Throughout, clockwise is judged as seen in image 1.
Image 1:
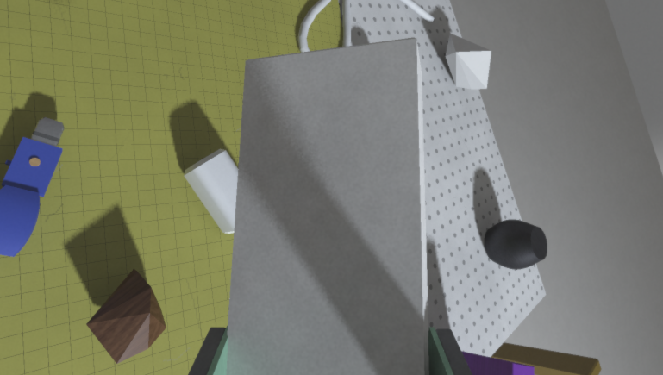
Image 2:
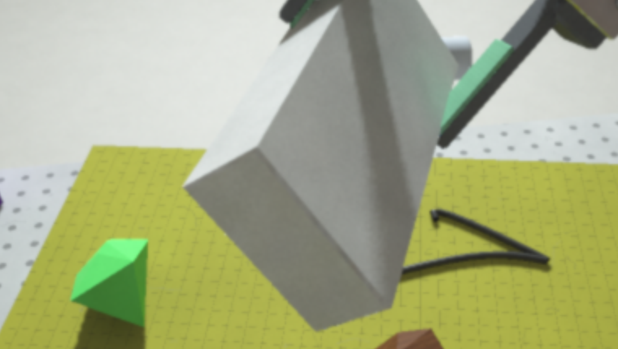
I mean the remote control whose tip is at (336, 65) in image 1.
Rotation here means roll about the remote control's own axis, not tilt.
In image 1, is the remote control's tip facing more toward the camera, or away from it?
away
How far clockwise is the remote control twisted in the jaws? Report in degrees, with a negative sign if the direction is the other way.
-17
